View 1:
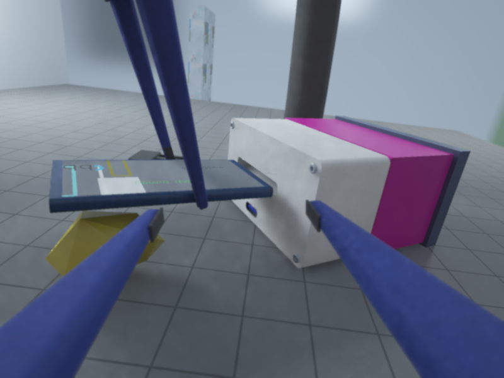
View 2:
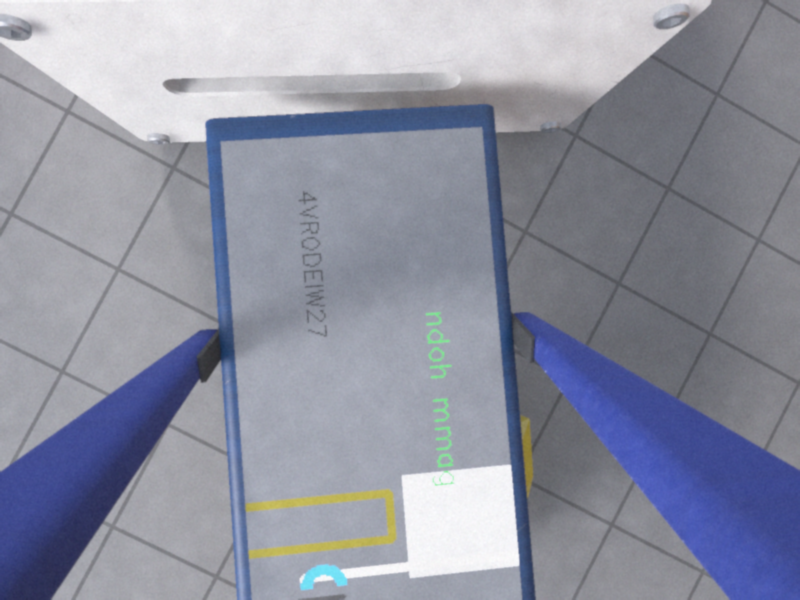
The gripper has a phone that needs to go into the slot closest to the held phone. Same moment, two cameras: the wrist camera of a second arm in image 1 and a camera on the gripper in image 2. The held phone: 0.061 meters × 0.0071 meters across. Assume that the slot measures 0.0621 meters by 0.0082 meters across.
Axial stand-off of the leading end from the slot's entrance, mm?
7.8 mm
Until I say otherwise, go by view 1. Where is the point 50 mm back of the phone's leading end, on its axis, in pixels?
(179, 178)
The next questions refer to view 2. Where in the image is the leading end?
(352, 117)
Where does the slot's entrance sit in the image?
(315, 84)
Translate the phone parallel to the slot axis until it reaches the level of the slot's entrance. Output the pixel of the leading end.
(350, 80)
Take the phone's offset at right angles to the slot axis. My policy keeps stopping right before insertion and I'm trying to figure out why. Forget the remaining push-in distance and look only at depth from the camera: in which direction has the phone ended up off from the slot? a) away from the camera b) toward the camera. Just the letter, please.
b
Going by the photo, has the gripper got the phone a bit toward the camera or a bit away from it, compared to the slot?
A bit toward the camera, 1.9 mm.
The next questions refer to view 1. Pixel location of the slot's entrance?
(255, 174)
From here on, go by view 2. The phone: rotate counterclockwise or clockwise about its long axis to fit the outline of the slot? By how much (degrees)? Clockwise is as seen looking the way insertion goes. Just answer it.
0°
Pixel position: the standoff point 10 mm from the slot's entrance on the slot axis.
(317, 131)
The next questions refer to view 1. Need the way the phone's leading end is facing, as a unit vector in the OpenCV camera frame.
[0.87, -0.05, 0.50]
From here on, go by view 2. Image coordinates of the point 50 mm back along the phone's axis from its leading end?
(370, 351)
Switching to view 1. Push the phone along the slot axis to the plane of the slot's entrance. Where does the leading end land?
(260, 175)
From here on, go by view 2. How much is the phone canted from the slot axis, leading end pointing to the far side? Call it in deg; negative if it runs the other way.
3
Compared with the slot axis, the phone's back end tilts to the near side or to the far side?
Near side
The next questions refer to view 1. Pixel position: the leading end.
(250, 176)
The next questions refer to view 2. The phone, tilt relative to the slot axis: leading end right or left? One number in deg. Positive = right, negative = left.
-1
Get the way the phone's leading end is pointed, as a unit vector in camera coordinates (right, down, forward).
[-0.08, -1.00, 0.03]
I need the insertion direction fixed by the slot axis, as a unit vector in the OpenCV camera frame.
[-0.05, -1.00, -0.01]
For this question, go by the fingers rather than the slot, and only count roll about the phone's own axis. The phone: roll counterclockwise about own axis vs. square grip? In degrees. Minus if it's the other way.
0
